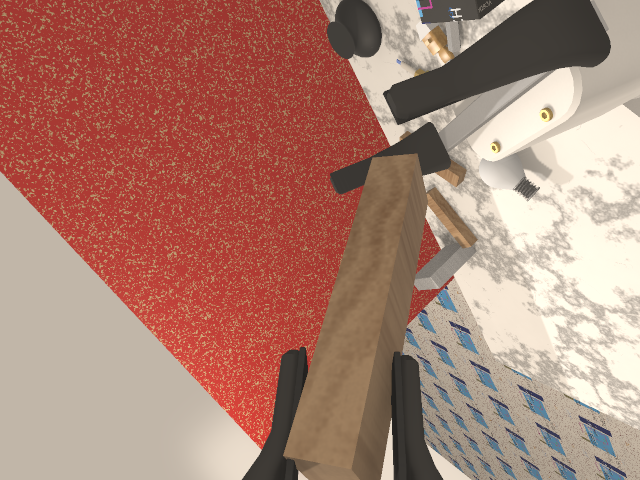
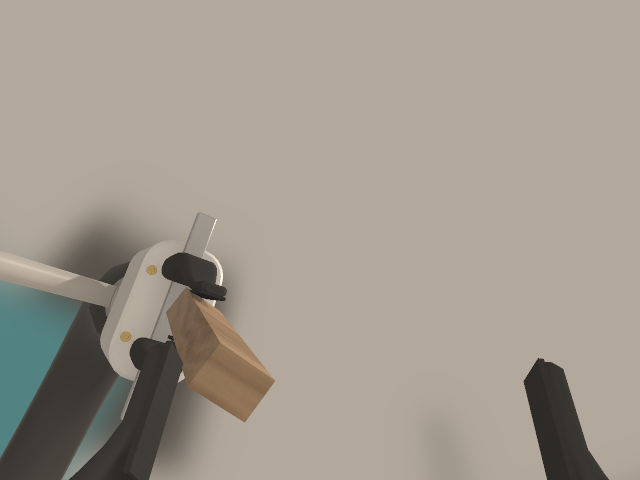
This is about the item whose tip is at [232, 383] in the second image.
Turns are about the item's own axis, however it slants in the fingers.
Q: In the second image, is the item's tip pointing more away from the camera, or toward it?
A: Toward
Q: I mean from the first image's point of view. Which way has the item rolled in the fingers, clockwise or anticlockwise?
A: Anticlockwise
